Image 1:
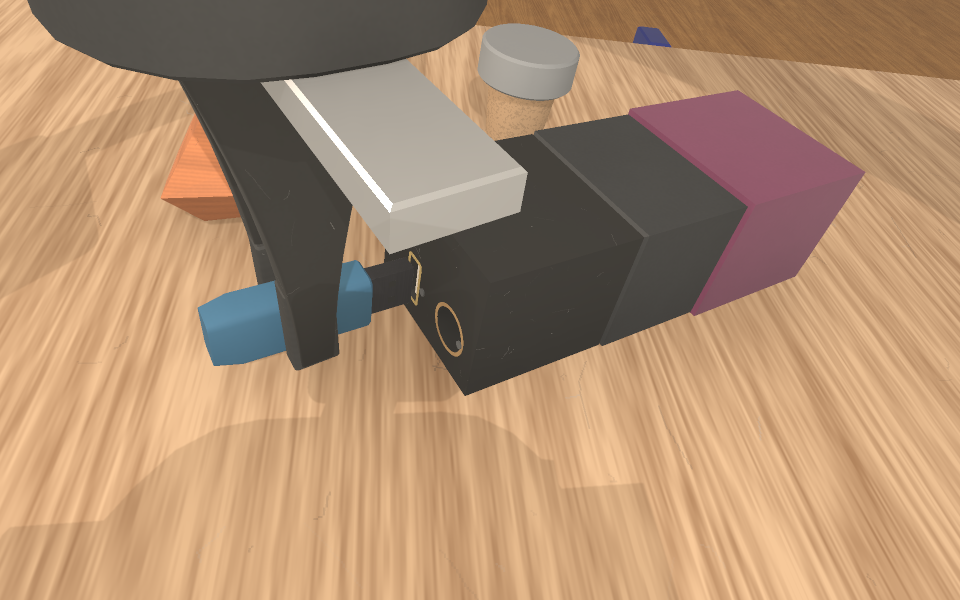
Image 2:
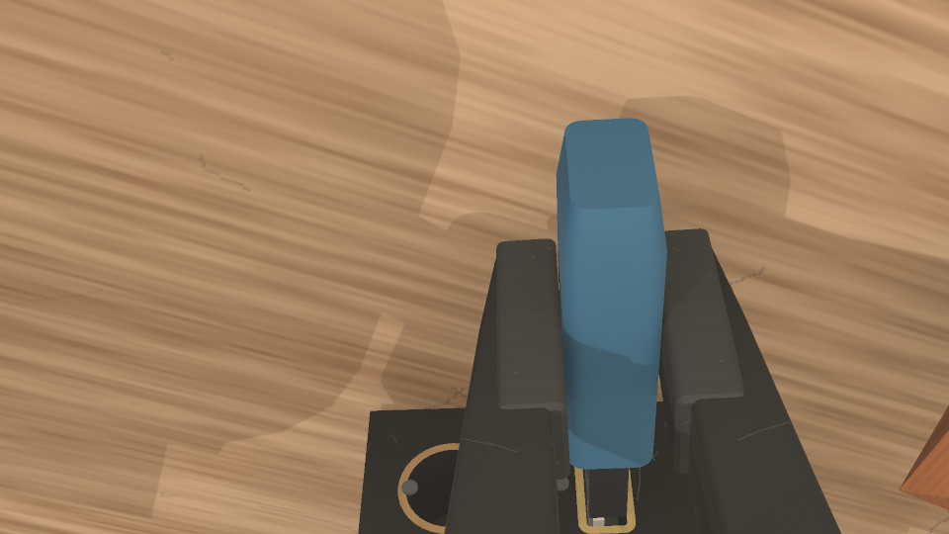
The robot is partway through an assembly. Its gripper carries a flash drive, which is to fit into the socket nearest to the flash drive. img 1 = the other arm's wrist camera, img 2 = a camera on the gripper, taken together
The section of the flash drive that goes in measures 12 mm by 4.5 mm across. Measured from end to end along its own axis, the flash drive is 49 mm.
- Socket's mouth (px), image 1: [413, 278]
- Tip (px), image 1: [408, 279]
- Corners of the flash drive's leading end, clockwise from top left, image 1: [406, 256], [414, 267], [410, 302], [402, 291]
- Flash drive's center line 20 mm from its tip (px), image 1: [332, 301]
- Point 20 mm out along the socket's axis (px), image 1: [337, 299]
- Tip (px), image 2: [604, 476]
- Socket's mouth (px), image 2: [603, 482]
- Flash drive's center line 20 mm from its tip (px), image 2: [606, 368]
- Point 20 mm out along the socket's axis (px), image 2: [606, 376]
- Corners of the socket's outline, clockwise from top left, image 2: [580, 442], [618, 441], [627, 525], [587, 526]
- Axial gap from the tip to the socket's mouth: 1.3 mm
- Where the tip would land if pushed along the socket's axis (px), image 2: [603, 482]
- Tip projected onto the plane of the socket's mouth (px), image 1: [413, 278]
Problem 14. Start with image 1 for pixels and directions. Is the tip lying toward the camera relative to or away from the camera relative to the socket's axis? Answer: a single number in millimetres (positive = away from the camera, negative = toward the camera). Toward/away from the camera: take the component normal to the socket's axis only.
+0.1
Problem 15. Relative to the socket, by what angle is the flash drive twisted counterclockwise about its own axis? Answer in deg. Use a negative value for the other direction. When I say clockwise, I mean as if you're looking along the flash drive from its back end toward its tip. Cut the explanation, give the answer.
0
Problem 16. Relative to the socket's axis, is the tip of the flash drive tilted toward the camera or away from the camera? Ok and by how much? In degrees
0°
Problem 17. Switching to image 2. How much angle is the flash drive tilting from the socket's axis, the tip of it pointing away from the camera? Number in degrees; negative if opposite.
0
